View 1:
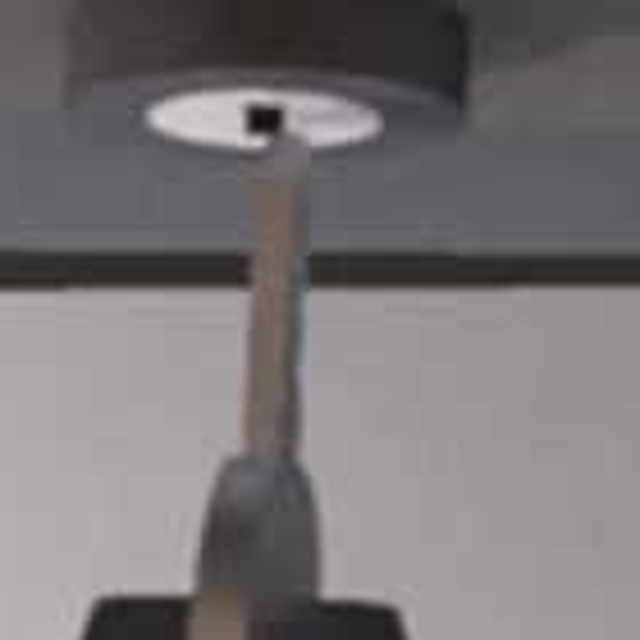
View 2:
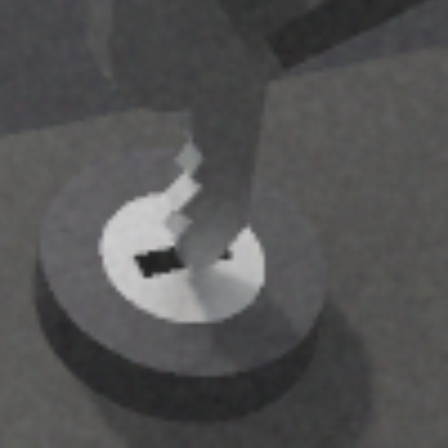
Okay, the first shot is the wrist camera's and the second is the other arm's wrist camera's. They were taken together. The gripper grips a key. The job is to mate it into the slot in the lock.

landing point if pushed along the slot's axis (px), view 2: (194, 269)
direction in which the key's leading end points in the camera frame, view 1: [0.06, -1.00, 0.01]
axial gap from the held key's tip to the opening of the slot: 1.1 mm
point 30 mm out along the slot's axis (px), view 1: (250, 615)
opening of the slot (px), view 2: (182, 257)
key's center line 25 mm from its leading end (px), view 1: (266, 550)

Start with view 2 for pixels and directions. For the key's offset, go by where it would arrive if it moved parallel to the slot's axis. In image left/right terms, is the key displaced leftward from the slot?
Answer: No

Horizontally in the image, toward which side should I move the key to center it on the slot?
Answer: The left.
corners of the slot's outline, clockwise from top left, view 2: (131, 255), (221, 235), (234, 258), (143, 278)
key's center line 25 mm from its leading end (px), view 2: (229, 32)
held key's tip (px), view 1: (289, 137)

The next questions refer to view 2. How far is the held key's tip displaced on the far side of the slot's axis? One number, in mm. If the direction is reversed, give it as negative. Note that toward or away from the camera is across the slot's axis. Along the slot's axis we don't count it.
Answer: -1.1

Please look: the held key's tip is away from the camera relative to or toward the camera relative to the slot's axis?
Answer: toward
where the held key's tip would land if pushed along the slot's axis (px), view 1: (290, 119)
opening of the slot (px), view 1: (264, 119)

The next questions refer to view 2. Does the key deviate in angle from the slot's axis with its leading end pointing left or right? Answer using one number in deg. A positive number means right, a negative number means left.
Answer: 1

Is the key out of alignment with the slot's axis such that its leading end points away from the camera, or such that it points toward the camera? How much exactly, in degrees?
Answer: toward, 2 deg

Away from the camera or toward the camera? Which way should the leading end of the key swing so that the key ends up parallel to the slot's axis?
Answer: away

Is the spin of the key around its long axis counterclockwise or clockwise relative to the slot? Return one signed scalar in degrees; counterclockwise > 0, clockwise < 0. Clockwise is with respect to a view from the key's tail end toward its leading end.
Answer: 10
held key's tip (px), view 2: (195, 260)
